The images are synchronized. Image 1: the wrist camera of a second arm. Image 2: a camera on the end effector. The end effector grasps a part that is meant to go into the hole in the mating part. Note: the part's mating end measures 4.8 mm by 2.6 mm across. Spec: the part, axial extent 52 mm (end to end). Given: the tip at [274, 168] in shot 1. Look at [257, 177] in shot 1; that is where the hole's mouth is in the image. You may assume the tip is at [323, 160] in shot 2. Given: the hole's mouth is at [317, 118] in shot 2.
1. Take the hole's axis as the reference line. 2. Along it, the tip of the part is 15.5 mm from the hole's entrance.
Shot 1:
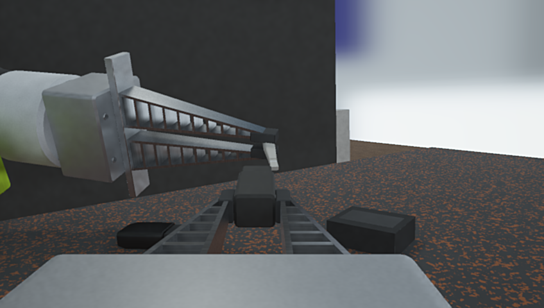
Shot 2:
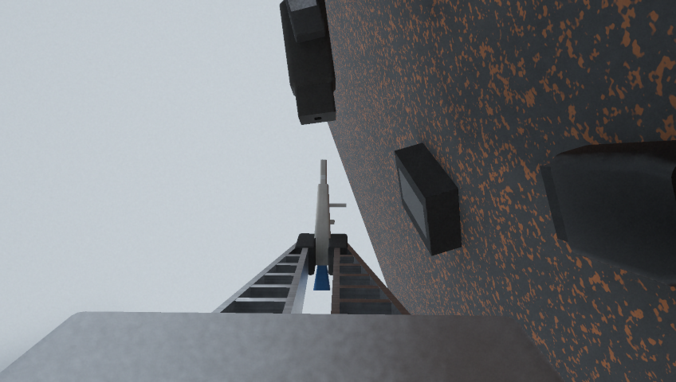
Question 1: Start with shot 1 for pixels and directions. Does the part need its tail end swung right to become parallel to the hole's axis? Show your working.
Tip at [274, 168]
30 mm back along its center line: [269, 148]
If it were straight, that would be at [274, 153]
The difference has a component of 4.9 px left
At about 1.44 px/mm, that's 4.9 / 1.44 = 3.4 mm
Its tail end leans asin(3.4 / 30) = 7° that way, so its tip points right
Final answer: Yes
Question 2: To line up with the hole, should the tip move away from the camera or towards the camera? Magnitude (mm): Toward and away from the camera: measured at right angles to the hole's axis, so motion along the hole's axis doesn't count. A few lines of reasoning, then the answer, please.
Shot 1: tip at [274, 168], hole at [257, 177]
Shot 2: tip at [323, 160], hole at [317, 118]
Let g be the gap along the axis, d the offset away from shot 1's camera, and s the offset to the right in shot 1
s ≈ 10.3 mm
In shot 1 it looks 6.5 mm out along the axis: 0.36 g - 0.93 d + 0.06 s = 6.5
In shot 2 it looks 17.3 mm out along the axis: 0.98 g - 0.01 d + 0.21 s = 17.3
Solving: g = 15.4 mm, d = -0.3 mm
Final answer: Away, 0.3 mm
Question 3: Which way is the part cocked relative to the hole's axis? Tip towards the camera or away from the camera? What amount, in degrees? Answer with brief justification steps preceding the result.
Tip at [274, 168]
30 mm back along its center line: [269, 148]
If it were straight, that would be at [274, 153]
The difference has a component of 5.8 px towards the camera
At about 1.38 px/mm, that's 5.8 / 1.38 = 4.2 mm
Its tail end leans asin(4.2 / 30) = 8° that way, so its tip points away from the camera
Final answer: Away, 8 degrees
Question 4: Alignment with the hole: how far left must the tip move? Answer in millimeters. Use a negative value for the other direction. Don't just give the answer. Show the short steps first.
Tip at [274, 168], hole at [257, 177]
Gap along the axis ≈ 15.5 mm
Pushed straight in, it lands at [275, 177]
Its miss has a component of 17.8 px right
Scale that way ≈ 1.72 px/mm
Offset = 17.8 / 1.72 = 10.3 mm
Final answer: 10.3
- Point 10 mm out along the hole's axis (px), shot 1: [257, 171]
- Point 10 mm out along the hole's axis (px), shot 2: [321, 143]
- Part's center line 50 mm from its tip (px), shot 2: [322, 283]
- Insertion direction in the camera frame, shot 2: [-0.13, -0.99, 0.04]
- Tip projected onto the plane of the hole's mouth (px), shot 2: [318, 123]
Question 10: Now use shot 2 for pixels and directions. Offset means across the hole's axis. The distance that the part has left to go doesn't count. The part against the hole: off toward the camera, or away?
away
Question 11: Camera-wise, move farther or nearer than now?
Nearer
